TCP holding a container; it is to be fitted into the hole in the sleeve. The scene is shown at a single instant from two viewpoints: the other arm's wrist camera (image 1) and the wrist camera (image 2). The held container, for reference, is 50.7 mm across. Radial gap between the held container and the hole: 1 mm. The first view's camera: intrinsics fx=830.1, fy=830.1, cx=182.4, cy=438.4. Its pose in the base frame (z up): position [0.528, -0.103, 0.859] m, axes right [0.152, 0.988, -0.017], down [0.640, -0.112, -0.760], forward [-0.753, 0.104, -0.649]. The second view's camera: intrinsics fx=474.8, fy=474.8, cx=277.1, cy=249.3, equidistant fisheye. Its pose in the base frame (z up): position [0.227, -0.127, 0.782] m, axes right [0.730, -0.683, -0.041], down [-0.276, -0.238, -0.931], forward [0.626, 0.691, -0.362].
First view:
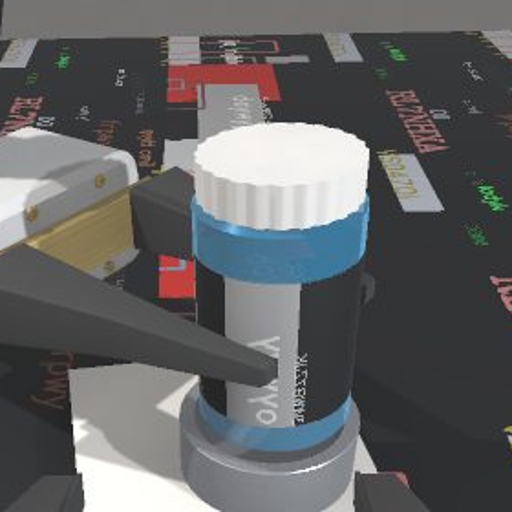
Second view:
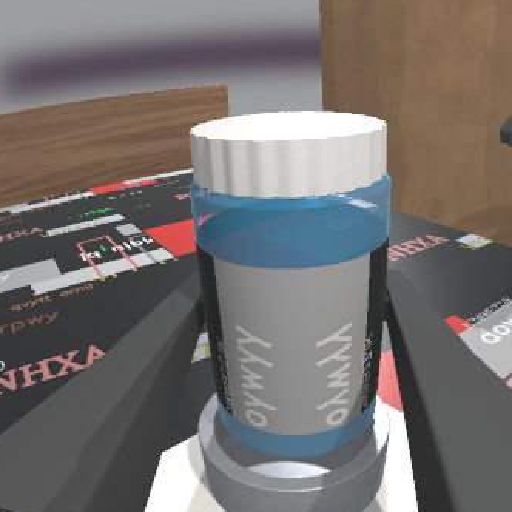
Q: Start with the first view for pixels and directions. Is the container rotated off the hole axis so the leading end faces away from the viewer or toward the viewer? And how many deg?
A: 1° toward

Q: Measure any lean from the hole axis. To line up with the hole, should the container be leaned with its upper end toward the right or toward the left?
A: Its upper end should be leaned toward the right.

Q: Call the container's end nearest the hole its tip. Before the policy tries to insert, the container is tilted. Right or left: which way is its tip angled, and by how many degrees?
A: Right, 2 degrees

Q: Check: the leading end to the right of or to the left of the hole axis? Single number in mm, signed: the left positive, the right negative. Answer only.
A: -2

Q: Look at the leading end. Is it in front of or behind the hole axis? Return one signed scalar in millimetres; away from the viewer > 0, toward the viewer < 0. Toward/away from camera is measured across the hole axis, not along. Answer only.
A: -2

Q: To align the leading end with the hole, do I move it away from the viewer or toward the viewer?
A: away

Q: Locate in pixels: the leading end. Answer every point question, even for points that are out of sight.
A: (273, 408)

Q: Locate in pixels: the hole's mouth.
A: (269, 412)

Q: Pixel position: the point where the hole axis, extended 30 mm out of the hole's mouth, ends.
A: (273, 340)

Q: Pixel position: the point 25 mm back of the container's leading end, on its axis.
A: (275, 346)

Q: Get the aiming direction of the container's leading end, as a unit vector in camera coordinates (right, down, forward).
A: [0.05, 0.78, 0.63]

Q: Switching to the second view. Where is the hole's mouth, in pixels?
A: (293, 418)

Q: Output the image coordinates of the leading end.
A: (297, 404)

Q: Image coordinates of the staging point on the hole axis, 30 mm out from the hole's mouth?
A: (291, 342)

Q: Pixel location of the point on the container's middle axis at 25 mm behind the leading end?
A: (295, 342)

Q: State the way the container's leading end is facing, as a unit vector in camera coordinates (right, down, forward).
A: [0.04, 0.92, 0.40]

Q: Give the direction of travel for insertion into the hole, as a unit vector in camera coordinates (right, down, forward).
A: [0.04, 0.93, 0.36]

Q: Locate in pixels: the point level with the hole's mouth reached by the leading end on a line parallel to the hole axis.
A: (297, 413)

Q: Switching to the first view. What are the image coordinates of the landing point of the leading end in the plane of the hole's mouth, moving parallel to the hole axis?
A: (273, 417)

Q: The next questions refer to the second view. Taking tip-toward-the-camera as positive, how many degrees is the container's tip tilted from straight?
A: -2 degrees

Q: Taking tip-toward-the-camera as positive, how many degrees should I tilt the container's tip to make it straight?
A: 2 degrees
